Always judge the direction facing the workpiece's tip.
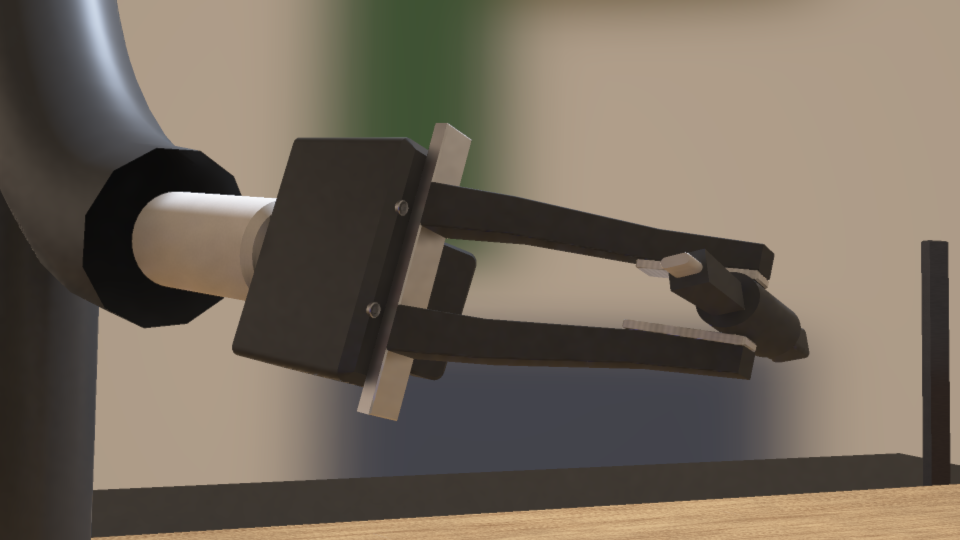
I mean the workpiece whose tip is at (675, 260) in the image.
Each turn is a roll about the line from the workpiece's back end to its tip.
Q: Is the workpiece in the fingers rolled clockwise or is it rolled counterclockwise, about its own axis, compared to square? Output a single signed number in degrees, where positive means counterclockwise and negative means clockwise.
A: 19.5
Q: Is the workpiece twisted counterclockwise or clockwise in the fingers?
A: counterclockwise
